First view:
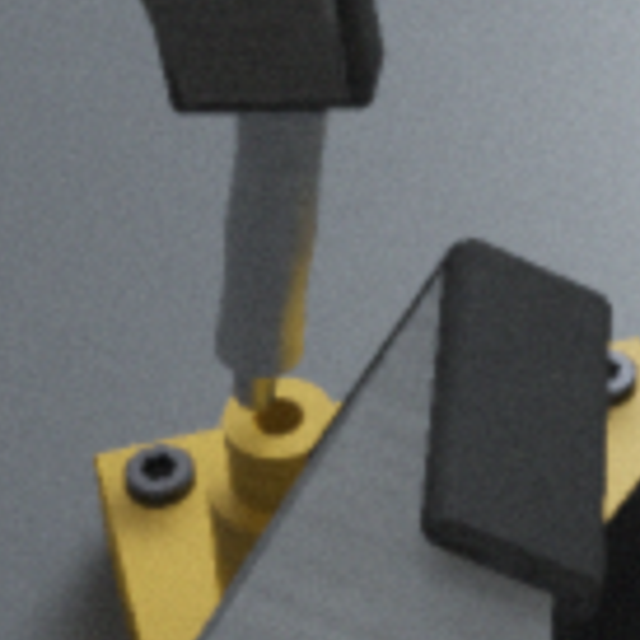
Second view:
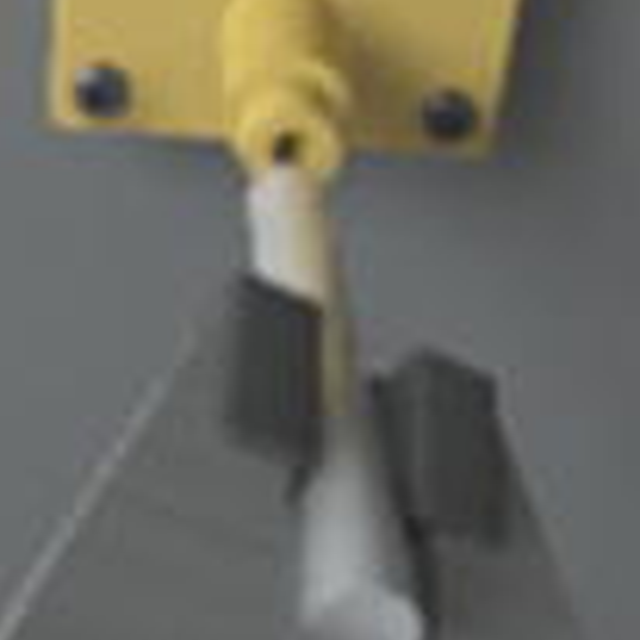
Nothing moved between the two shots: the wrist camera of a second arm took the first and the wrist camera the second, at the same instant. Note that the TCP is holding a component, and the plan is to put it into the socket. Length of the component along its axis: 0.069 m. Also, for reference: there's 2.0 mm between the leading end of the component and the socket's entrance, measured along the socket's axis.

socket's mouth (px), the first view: [278, 417]
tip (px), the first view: [253, 398]
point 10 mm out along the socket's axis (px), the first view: [270, 331]
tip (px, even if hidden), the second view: [283, 177]
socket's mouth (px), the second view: [292, 151]
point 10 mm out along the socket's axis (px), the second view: [296, 207]
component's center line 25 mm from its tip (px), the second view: [304, 299]
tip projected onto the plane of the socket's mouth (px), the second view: [282, 166]
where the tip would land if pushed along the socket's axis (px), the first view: [255, 415]
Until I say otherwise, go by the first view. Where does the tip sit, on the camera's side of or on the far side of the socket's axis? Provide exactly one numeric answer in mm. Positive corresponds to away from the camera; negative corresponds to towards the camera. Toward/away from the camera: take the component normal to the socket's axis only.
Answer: +0.5
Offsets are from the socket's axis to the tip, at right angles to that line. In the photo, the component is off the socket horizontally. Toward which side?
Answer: The left side
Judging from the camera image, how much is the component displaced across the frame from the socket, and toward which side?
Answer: 1.9 mm toward the left
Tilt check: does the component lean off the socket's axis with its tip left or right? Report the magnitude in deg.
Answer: 8° left
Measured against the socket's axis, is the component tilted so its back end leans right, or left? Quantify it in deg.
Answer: 8° right
